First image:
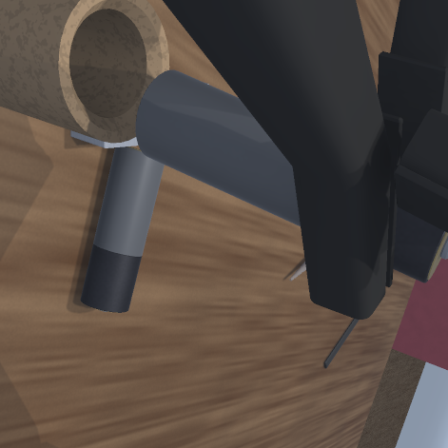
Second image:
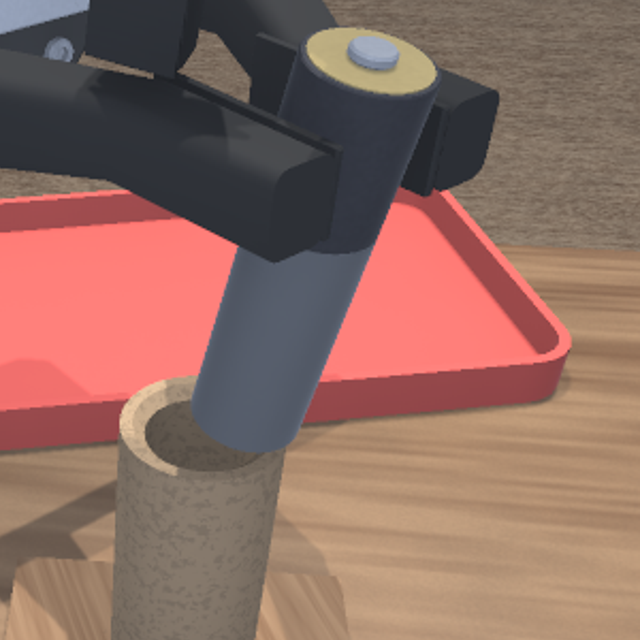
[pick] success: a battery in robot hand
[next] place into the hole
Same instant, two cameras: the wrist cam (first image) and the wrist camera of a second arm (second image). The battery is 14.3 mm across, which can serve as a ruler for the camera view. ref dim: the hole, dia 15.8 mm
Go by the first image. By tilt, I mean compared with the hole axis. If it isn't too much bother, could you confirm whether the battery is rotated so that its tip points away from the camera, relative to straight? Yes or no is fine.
No
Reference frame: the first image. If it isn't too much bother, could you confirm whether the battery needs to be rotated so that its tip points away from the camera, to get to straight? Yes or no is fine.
Yes
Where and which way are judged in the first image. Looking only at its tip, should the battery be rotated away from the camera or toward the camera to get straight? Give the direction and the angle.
Away from the camera, 8°
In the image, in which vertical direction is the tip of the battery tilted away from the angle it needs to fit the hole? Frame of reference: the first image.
Up
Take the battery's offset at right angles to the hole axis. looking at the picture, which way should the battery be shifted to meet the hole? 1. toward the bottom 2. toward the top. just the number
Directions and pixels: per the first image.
2
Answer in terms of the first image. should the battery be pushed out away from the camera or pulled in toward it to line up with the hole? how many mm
pulled in toward the camera, 4.4 mm
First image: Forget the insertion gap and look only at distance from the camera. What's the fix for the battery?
Move it toward the camera.
